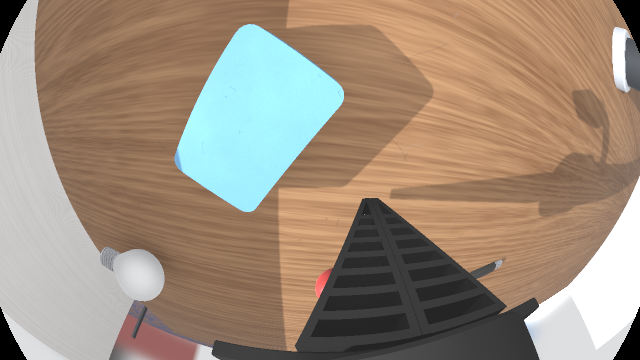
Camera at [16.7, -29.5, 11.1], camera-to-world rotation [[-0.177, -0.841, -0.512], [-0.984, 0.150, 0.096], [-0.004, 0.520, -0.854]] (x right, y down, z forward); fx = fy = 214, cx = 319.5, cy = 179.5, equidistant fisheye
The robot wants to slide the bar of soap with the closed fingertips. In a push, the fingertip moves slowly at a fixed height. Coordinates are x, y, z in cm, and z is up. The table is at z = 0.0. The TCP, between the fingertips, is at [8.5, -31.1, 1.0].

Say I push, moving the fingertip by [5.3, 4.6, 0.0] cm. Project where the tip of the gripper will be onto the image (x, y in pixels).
[270, 133]

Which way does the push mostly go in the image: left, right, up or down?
left

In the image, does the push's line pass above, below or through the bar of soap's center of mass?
Through it

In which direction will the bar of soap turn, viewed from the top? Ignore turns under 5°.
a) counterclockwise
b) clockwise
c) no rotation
c

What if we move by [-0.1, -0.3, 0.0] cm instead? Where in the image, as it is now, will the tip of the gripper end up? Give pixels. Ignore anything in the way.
[373, 203]
